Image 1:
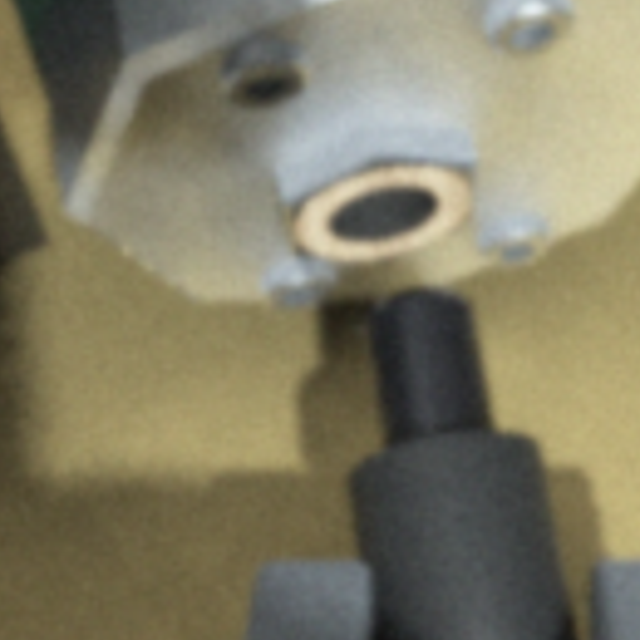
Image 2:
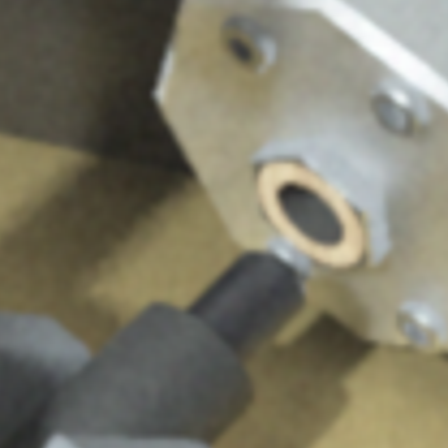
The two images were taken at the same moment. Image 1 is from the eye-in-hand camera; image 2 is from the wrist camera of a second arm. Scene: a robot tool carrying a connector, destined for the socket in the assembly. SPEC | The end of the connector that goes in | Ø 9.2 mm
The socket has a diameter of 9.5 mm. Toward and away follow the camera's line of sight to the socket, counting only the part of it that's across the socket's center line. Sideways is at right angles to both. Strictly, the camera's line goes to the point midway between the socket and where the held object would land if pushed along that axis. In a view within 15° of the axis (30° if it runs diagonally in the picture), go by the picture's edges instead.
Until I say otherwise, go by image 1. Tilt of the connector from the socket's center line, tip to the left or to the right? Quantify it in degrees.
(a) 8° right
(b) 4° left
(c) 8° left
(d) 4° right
d

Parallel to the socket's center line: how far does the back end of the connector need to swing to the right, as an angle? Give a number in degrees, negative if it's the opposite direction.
4

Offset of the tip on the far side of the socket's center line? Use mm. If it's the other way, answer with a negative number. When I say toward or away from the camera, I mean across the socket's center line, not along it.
2.5

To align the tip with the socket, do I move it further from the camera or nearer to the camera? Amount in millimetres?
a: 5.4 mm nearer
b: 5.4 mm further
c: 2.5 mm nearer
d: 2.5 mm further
c
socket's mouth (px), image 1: (383, 214)
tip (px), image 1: (415, 302)
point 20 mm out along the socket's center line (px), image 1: (437, 438)
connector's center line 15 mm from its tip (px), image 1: (446, 477)
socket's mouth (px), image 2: (310, 214)
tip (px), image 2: (282, 272)
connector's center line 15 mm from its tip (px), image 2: (192, 362)
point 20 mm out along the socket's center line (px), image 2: (198, 329)
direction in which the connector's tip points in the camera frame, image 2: [0.55, -0.65, 0.52]
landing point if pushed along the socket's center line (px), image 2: (320, 232)
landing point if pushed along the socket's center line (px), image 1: (397, 226)
